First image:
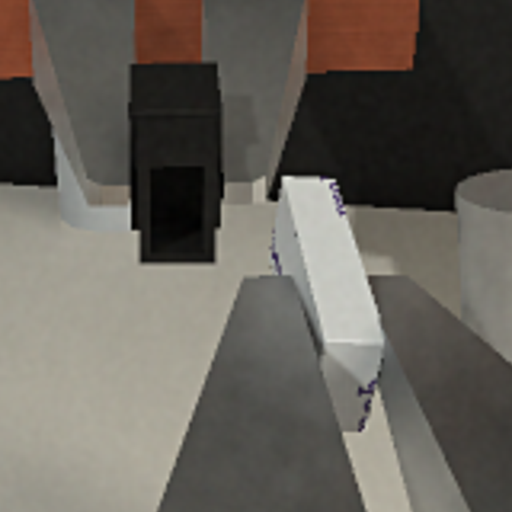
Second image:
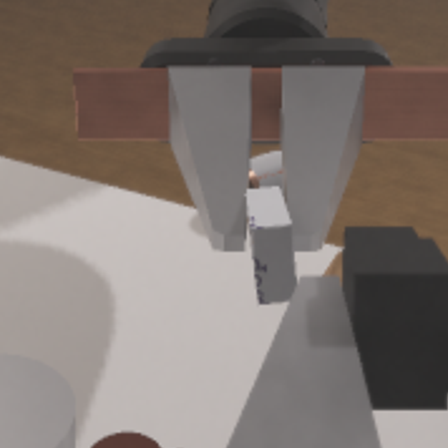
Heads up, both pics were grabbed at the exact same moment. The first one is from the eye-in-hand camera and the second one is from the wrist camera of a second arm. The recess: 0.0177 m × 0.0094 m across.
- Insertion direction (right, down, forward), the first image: [0.03, -0.52, 0.85]
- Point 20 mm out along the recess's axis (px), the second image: [365, 250]
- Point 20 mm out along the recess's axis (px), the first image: [180, 276]
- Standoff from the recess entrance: 5.0 mm
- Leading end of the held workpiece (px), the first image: [300, 219]
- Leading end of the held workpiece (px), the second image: [274, 265]
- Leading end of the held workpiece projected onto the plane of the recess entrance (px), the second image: [275, 272]
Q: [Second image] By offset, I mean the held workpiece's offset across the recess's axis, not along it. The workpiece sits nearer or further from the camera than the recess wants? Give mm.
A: Nearer, 5.8 mm.
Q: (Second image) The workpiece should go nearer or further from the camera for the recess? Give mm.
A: Further, 5.8 mm.
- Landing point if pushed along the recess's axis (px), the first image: [297, 204]
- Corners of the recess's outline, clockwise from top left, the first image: [149, 167], [205, 166], [204, 253], [150, 254]
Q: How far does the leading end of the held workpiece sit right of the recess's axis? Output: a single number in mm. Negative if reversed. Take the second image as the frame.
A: -19.9
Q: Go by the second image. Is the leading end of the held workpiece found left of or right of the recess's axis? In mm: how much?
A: 19.9 mm left
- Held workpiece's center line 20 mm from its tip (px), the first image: [319, 289]
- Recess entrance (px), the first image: [177, 211]
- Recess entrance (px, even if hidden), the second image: [376, 278]
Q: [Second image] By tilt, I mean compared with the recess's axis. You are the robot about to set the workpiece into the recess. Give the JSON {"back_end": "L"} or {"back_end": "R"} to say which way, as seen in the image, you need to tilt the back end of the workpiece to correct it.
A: {"back_end": "R"}
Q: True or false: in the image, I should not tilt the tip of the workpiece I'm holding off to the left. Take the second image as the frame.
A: False
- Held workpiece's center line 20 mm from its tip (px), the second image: [269, 242]
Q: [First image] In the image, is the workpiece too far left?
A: No
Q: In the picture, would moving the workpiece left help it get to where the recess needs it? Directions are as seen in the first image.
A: Yes
